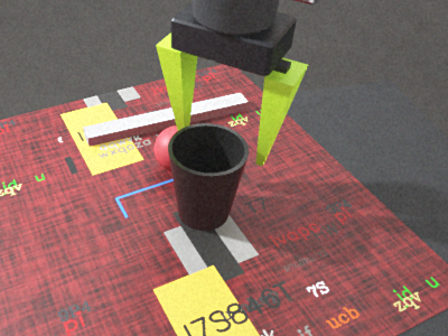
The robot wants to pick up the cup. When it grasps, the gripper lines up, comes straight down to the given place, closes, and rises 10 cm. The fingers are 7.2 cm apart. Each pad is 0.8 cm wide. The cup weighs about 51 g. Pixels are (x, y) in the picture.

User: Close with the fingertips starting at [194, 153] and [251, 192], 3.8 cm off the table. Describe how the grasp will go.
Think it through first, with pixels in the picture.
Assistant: Way in: clear.
The fingers overlap it by 4.2 cm from their tips.
Width at the pads: 6.3 cm
Once gripped, the pads press on it about 20° from head-on.
Weight: about 51 g
Center of mass: [205, 183], 2.2 cm horizontally from the middle of where it's gripped
The pads can hold that.
Answer: It's held firmly, and lifts cleanly.
